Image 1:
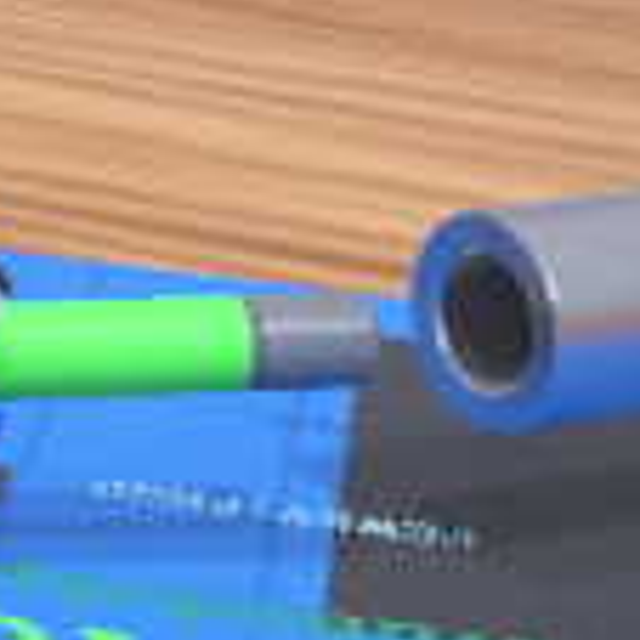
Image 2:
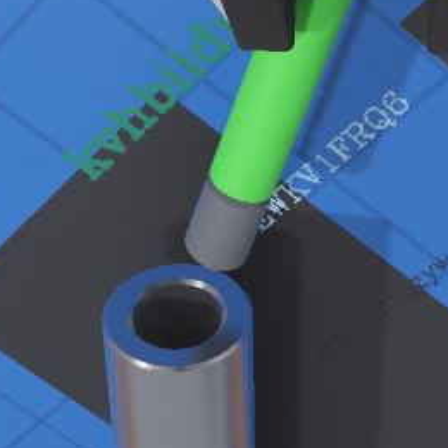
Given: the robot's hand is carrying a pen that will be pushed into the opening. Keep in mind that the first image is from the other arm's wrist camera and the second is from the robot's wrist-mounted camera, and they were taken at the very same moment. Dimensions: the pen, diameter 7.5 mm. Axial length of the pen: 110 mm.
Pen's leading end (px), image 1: (370, 339)
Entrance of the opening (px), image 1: (481, 321)
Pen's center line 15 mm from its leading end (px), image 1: (188, 345)
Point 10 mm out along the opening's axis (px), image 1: (381, 334)
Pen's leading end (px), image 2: (213, 253)
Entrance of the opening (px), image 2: (177, 312)
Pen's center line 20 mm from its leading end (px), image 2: (266, 115)
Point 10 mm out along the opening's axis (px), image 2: (173, 245)
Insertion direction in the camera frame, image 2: [0.02, 0.89, 0.46]
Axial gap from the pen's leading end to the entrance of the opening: 0.75 cm
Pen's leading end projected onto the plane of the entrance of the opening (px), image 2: (215, 302)
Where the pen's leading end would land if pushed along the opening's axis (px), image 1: (444, 329)
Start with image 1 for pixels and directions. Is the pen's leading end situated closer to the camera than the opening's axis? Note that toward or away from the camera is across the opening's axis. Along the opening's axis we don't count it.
No
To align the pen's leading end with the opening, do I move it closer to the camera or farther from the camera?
Closer
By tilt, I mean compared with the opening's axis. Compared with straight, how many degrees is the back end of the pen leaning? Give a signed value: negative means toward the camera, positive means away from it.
+17.4°
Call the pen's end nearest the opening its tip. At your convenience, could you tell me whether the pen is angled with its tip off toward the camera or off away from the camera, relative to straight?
Toward
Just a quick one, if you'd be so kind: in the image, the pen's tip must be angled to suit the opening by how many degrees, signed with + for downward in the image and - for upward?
-5.5°
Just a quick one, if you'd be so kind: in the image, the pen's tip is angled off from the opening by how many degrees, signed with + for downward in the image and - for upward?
+5.5°
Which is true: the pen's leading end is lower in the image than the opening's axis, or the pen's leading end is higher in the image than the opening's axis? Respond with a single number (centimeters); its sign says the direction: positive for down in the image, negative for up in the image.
0.03
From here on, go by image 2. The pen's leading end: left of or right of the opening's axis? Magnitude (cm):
0.45 cm right
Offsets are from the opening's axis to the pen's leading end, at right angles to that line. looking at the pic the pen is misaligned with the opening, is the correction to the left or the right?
to the left
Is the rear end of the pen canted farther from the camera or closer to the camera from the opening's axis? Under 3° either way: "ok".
ok
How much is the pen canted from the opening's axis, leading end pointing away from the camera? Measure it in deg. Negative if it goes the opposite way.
1.3
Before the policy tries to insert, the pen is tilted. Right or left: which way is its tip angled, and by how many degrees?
Left, 18.2 degrees
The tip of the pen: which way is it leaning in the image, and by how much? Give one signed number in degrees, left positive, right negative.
18.2°
